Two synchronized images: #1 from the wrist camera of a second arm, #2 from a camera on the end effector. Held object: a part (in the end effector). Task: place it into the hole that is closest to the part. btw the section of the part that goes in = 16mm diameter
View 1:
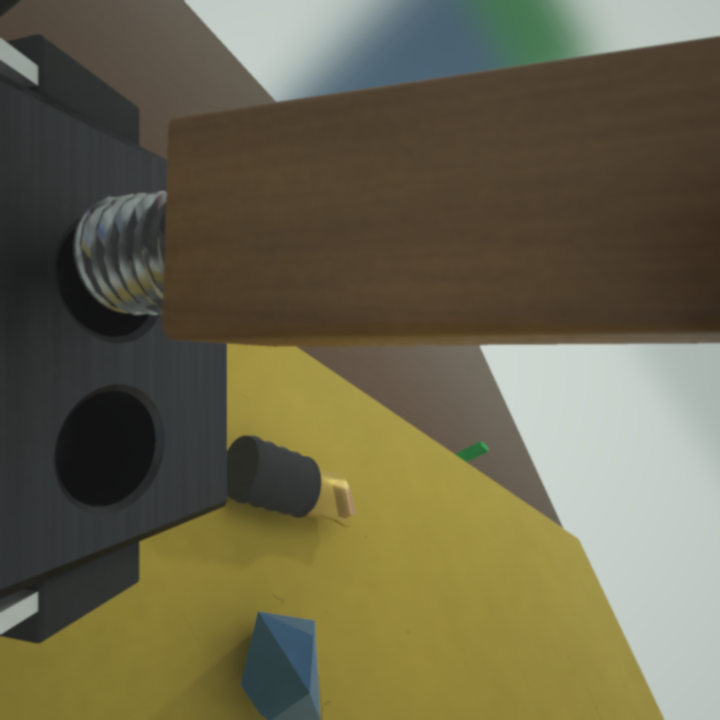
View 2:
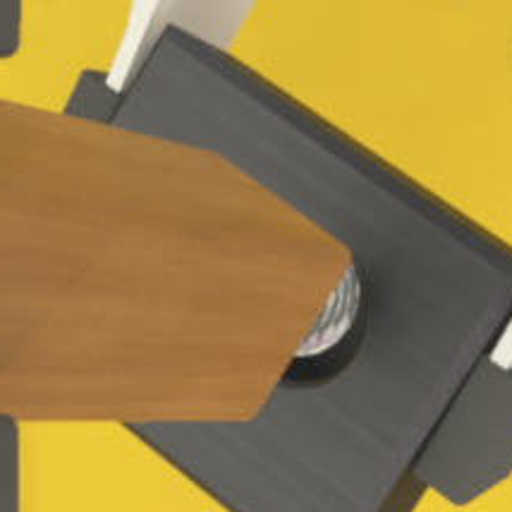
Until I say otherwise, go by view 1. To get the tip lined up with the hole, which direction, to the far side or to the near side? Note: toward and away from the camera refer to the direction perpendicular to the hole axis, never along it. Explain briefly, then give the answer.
View 1: tip at x=121, y=257, hole at x=116, y=279
View 2: tip at x=306, y=294, hole at x=299, y=317
Let g be the gap along the axis, d the offset away from view 1's camera, and s the offset downward in view 1
s ≈ -3.0 mm
In view 1 it looks 1.3 mm out along the axis: 0.65 g + 0.76 d + 0.02 s = 1.3
In view 2 it looks -3.1 mm across the axis (down is positive): 0.97 d - 0.24 s = -3.1
Solving: g = 6.7 mm, d = -3.9 mm
Answer: Far side
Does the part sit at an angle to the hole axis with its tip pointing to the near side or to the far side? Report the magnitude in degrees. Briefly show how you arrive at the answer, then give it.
If it were straight, the part would be seen about 42° from end-on
It's seen about 42° from end-on
Its tail end leans 42 - 42 = 0°
Answer: 0 degrees
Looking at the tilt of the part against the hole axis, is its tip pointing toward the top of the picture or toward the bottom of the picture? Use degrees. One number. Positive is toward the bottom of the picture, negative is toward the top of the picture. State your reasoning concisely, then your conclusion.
Tip at x=121, y=257
50 mm back along its center line: x=495, y=233
If it were straight, that would be at x=494, y=209
The difference has a component of 24.2 px toward the bottom of the picture
At about 10.67 px/mm, that's 24.2 / 10.67 = 2.3 mm
Its tail end leans asin(2.3 / 50) = 3° that way, so its tip points toward the top of the picture
Answer: -3
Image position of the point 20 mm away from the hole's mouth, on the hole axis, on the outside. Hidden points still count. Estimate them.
x=220, y=268
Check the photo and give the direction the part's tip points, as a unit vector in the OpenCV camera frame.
[-0.92, -0.04, 0.39]
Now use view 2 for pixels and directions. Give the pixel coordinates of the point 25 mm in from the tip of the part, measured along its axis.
x=199, y=280
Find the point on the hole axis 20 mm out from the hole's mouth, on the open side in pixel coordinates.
x=226, y=311
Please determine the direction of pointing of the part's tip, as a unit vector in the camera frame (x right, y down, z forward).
[0.28, 0.07, 0.96]
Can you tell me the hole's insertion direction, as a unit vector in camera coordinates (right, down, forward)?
[0.24, 0.06, 0.97]
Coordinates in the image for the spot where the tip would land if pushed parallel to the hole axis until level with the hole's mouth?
x=327, y=297
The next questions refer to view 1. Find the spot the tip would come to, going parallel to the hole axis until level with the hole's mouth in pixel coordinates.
x=89, y=261
